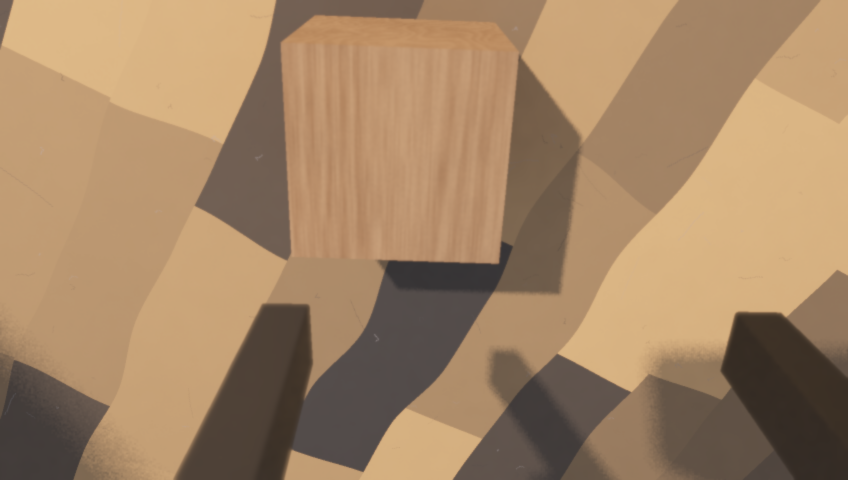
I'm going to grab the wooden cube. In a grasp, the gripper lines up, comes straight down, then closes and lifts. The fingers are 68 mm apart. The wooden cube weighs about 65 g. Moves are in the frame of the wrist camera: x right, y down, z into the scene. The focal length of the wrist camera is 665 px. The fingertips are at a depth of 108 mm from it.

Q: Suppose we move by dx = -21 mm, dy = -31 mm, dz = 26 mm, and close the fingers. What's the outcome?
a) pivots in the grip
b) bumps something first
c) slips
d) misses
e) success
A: d
